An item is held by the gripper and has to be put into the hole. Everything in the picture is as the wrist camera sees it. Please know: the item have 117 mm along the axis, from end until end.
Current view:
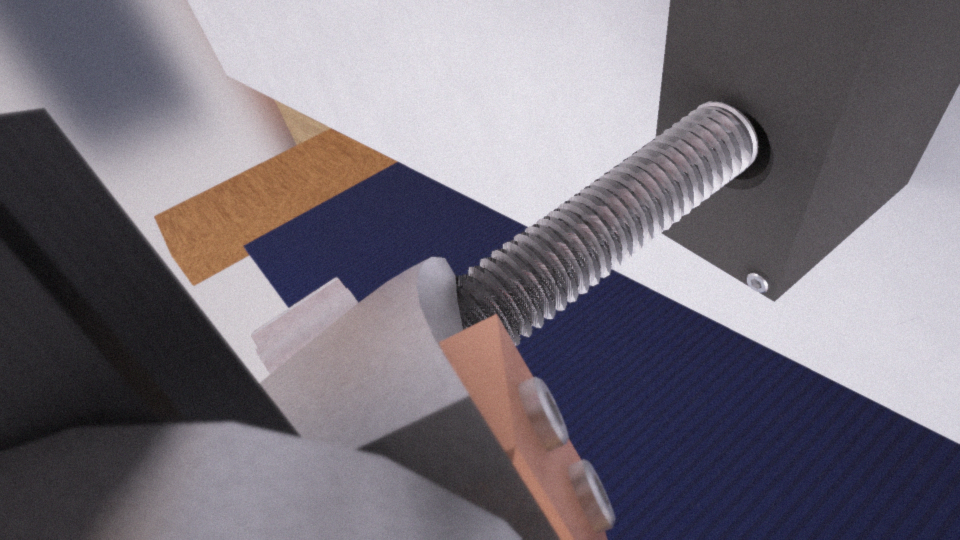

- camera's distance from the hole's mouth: 16.4 cm
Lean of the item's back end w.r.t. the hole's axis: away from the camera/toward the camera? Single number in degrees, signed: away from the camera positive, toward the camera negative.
5
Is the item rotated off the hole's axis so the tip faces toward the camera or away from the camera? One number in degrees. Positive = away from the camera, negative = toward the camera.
-5
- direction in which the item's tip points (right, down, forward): [0.79, -0.55, 0.26]
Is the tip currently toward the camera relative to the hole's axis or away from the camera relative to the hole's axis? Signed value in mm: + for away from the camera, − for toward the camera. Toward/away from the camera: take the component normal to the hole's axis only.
-4.3
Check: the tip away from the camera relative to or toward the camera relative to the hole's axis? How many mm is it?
4.3 mm toward
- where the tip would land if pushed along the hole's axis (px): (732, 130)
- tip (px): (725, 135)
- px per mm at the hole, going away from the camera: 3.0
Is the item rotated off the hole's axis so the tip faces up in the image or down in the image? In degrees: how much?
1° up
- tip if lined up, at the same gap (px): (721, 153)
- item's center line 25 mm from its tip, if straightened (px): (657, 182)
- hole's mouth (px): (728, 148)
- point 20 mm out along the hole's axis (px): (677, 184)
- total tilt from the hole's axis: 5°
